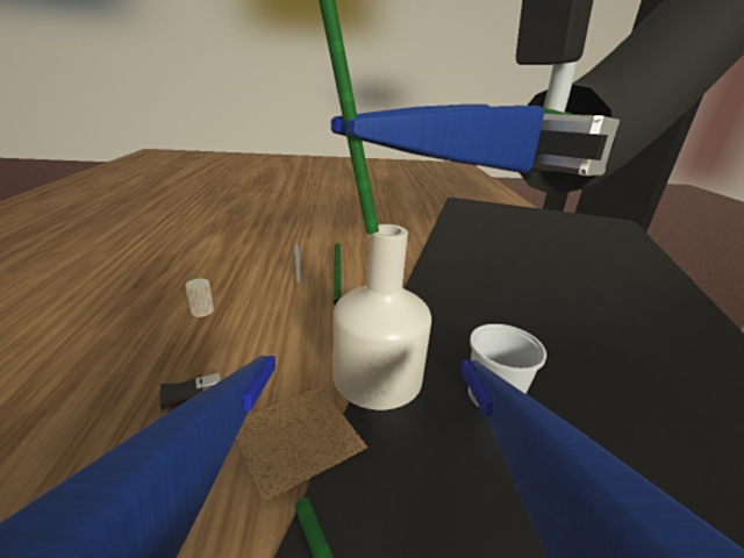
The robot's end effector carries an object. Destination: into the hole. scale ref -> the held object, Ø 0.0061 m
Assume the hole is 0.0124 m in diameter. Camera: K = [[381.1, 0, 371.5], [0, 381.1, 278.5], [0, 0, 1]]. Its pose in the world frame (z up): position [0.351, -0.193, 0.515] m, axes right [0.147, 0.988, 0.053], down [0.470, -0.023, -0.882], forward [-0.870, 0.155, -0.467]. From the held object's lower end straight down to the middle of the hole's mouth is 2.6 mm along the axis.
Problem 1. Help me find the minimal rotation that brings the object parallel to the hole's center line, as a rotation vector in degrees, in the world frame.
[-13, 6, 0]
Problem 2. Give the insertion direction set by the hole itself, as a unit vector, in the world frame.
[0.00, 0.00, -1.00]
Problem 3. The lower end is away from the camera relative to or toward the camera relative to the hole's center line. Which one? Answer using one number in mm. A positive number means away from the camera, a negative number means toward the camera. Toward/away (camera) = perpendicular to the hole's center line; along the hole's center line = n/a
-10.0
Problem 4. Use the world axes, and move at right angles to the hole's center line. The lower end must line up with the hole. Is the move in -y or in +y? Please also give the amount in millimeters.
9.5 mm +y
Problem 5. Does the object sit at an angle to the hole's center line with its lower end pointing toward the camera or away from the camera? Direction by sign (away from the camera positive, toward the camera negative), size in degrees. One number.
-3.0
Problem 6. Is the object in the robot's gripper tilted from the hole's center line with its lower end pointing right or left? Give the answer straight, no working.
Right
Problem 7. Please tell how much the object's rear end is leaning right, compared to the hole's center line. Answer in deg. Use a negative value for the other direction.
-13.9
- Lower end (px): (372, 231)
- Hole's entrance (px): (389, 230)
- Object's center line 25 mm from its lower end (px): (362, 177)
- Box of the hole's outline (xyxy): [376, 226, 401, 235]
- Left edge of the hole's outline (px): (376, 229)
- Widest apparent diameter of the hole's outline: 25 px
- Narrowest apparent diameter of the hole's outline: 9 px
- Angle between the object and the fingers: 102.9 deg
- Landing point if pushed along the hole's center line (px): (372, 236)
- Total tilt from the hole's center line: 14.3 deg
